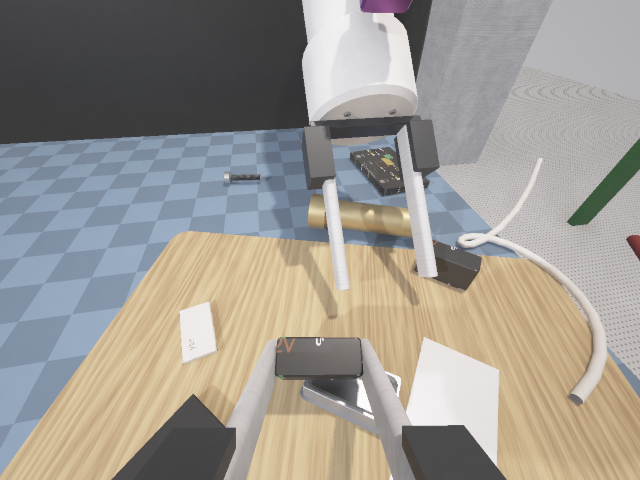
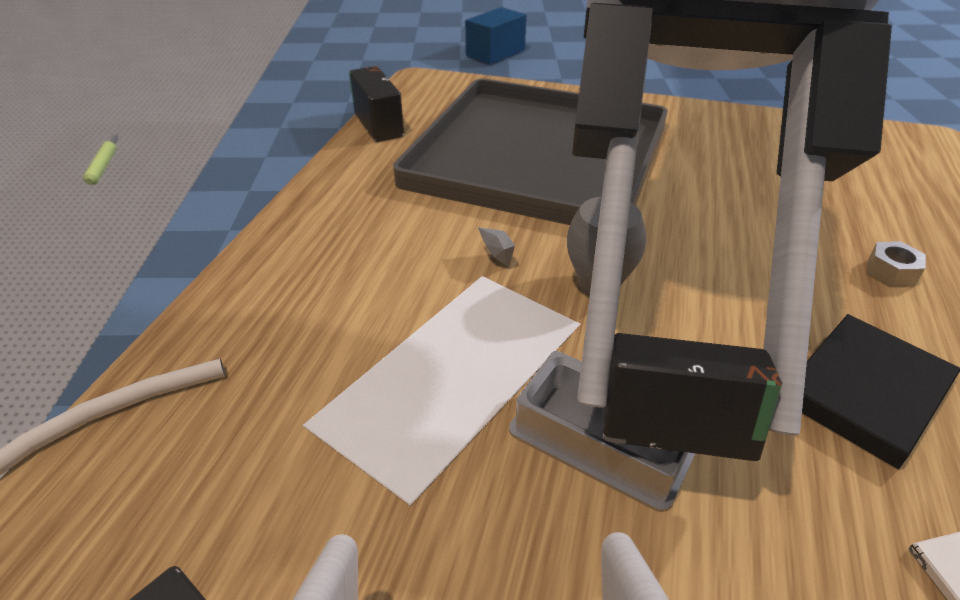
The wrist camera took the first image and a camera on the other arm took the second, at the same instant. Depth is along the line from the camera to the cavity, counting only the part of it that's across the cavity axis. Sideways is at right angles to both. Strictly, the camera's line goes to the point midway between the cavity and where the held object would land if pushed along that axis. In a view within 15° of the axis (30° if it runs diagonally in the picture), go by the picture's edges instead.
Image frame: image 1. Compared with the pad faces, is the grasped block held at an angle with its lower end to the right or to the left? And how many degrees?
Left, 1°
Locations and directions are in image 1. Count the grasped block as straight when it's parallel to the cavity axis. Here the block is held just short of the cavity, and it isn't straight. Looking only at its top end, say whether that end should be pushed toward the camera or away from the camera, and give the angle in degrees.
Away from the camera, 15°
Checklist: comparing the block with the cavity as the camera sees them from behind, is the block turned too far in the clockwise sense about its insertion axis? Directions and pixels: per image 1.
No
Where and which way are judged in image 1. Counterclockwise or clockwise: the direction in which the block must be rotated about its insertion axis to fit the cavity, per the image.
clockwise
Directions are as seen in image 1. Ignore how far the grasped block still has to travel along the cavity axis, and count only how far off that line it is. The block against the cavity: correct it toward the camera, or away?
toward the camera
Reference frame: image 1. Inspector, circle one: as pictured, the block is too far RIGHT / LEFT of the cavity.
Left
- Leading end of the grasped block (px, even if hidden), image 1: [318, 362]
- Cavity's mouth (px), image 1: [352, 381]
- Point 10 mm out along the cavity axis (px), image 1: [354, 375]
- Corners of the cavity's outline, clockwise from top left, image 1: [322, 350], [395, 380], [388, 418], [309, 382]
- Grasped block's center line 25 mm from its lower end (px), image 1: [319, 356]
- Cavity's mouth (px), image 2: [607, 406]
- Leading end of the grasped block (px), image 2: [677, 433]
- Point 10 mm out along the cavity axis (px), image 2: [612, 386]
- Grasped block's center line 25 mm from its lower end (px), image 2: [691, 363]
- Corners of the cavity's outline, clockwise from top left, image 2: [558, 358], [688, 416], [665, 463], [529, 397]
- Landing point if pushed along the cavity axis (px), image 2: [674, 440]
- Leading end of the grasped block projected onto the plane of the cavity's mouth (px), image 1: [318, 364]
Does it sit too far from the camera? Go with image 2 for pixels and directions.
No.
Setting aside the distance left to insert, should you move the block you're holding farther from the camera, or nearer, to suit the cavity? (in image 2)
Farther
